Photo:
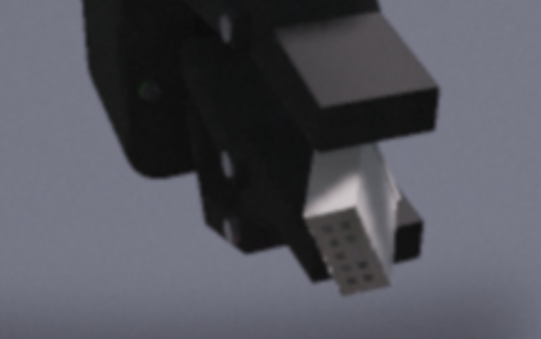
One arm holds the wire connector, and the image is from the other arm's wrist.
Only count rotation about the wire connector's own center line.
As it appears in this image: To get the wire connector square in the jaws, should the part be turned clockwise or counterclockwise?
clockwise

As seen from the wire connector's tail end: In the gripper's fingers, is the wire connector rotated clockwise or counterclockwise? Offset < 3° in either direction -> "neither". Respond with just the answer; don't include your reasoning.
clockwise

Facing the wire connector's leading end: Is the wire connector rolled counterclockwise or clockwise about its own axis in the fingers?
counterclockwise

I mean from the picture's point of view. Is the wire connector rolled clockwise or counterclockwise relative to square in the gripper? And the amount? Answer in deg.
22° counterclockwise
